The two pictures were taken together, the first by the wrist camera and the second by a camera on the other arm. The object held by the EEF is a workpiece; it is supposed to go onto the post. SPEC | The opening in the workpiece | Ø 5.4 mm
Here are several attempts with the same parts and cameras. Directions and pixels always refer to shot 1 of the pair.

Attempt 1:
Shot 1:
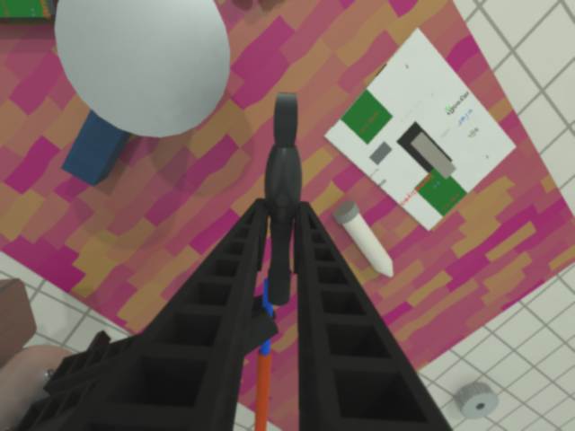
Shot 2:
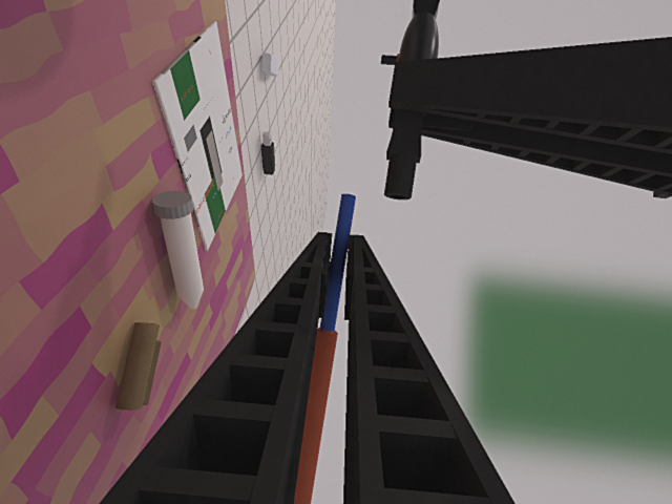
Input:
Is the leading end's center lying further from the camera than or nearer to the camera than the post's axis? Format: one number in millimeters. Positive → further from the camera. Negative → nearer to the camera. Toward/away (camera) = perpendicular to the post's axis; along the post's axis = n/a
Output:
-16.1
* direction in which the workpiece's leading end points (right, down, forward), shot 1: [-0.04, 0.91, 0.40]
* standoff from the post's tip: 2.9 mm

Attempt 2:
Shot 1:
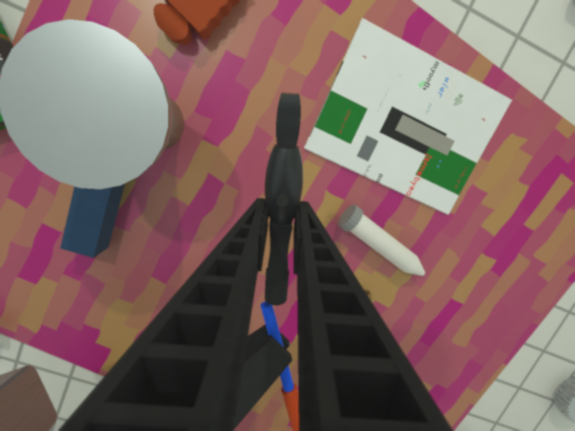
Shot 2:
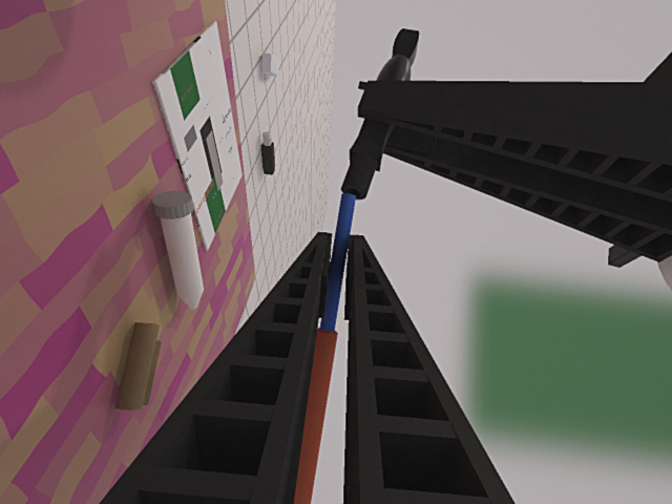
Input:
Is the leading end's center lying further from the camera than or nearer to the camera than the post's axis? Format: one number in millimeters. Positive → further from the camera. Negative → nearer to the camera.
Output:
-1.8
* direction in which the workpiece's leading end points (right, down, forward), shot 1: [-0.07, 0.91, 0.41]
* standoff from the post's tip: 2.4 mm

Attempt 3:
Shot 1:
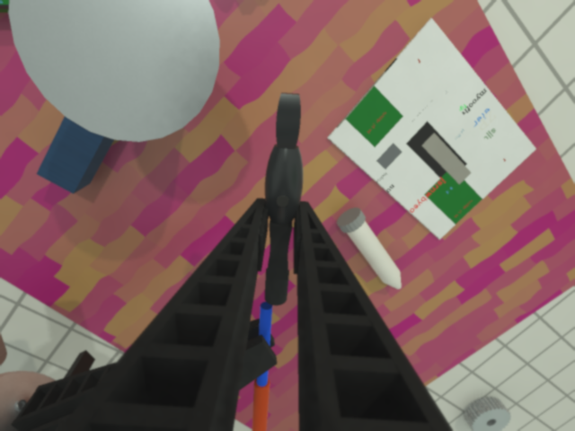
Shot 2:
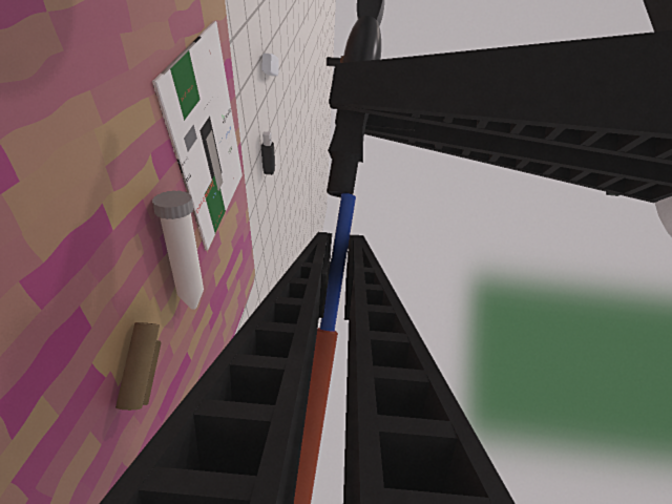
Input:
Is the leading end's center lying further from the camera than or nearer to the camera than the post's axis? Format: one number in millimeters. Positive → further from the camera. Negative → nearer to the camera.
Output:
3.7
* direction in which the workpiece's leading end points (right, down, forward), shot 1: [-0.07, 0.91, 0.41]
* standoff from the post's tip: 0.8 mm
